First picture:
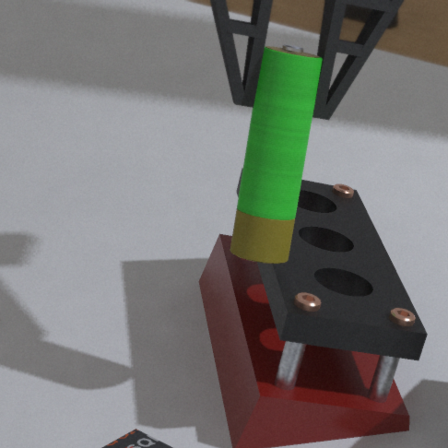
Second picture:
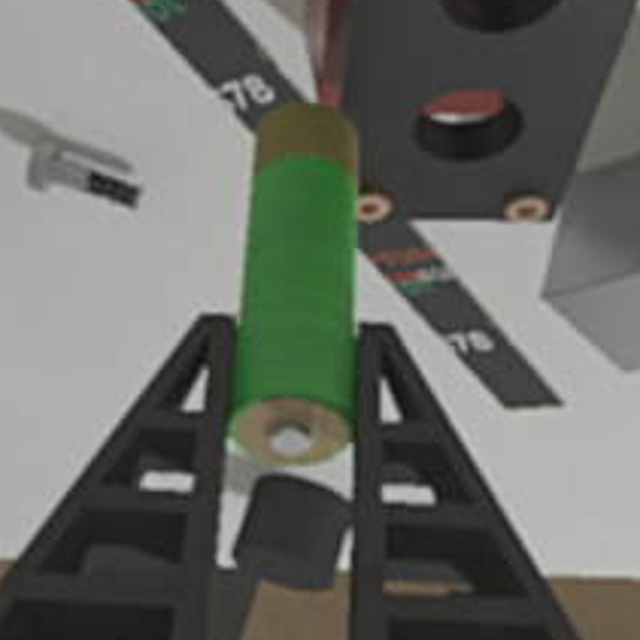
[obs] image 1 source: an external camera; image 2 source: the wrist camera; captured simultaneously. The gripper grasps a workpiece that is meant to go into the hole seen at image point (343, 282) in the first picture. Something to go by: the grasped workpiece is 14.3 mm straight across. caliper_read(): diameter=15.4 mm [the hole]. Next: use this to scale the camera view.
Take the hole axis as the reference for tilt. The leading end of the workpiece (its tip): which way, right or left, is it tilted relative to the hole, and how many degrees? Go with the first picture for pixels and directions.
Right, 5°
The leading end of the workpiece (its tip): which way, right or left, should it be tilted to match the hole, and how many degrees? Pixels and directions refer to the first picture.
Left, 5°
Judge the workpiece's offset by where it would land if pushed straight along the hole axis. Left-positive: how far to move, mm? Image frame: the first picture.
-22 mm
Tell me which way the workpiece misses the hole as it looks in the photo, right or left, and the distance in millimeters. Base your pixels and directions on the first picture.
Left, 22 millimeters
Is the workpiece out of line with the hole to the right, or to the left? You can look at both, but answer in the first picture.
left
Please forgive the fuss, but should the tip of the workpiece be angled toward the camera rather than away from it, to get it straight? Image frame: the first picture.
No
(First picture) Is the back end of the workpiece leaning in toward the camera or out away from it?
away
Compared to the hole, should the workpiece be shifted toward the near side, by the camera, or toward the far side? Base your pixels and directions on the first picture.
Toward the far side, 6 mm.
